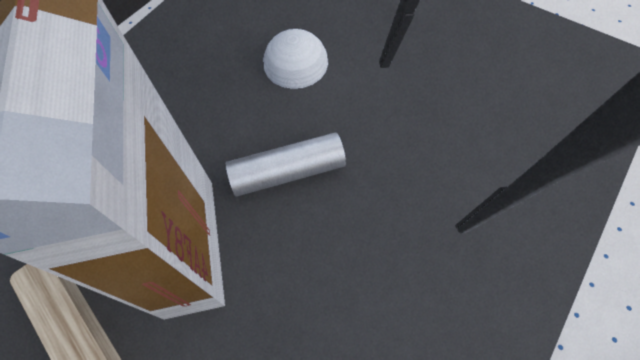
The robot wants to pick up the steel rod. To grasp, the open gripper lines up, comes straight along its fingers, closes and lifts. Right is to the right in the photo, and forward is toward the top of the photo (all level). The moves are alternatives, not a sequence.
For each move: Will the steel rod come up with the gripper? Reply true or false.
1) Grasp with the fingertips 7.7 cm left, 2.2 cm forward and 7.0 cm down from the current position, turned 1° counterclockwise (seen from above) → true
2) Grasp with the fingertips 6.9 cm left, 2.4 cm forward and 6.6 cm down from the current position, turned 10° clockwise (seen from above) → true
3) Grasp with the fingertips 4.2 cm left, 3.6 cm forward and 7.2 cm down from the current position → true
